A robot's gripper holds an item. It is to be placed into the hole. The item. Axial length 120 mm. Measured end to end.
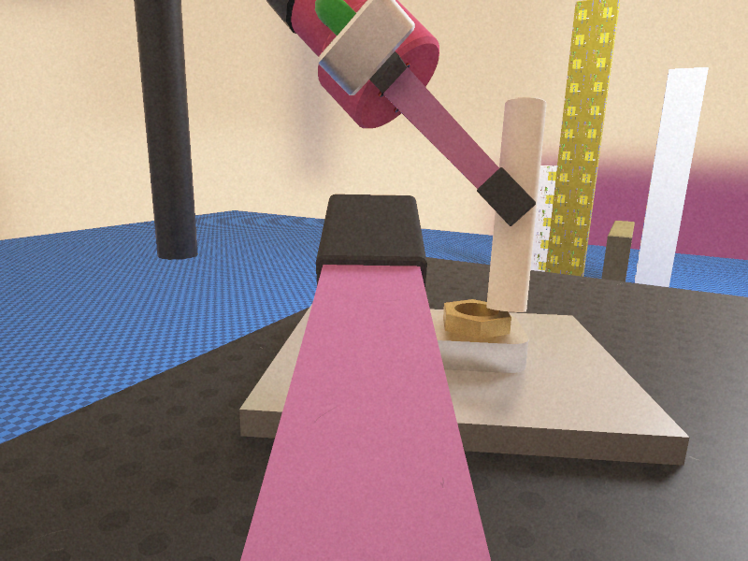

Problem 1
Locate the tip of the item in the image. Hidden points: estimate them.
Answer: [506, 309]
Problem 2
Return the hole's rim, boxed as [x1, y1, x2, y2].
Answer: [454, 302, 498, 316]
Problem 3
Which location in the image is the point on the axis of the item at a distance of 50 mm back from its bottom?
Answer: [514, 224]
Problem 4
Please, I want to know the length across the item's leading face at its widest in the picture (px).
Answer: 40 px
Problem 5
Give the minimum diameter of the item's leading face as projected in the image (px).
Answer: 5 px
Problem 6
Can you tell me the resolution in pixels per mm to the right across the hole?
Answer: 1.7
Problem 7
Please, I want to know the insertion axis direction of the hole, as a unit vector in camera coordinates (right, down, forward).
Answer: [-0.02, 0.97, 0.25]
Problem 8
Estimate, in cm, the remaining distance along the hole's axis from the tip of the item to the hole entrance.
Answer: 0.22 cm
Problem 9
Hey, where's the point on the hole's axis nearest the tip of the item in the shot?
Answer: [476, 305]
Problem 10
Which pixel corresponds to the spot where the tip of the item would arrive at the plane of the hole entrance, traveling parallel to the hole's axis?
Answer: [505, 312]
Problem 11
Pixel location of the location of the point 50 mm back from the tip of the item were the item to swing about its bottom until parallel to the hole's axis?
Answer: [514, 225]
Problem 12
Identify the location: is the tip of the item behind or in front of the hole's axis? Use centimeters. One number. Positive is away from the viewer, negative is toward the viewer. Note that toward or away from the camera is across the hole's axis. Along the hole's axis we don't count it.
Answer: -0.07
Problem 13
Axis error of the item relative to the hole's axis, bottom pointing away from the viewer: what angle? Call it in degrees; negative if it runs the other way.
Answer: -10
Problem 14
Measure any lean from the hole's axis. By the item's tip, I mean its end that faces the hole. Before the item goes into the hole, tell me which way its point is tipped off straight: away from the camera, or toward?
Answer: Toward
